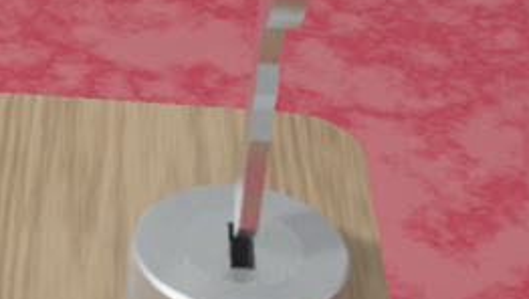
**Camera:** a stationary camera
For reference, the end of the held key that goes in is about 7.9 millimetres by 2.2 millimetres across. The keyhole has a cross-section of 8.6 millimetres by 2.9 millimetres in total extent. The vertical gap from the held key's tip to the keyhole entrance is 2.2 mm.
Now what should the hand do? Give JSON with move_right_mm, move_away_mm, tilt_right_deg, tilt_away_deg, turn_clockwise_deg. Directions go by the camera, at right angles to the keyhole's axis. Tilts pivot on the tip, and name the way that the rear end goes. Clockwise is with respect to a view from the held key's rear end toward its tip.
{"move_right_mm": -0.1, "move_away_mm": 0.0, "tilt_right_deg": 0, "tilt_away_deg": 0, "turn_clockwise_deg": 0}
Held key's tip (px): x=244, y=230
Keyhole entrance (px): x=241, y=245
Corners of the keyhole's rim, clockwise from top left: x=227, y=222, x=252, y=224, x=256, y=270, x=230, y=268
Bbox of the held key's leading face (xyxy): [233, 223, 254, 237]
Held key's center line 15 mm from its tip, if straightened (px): x=259, y=118
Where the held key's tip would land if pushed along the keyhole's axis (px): x=242, y=246
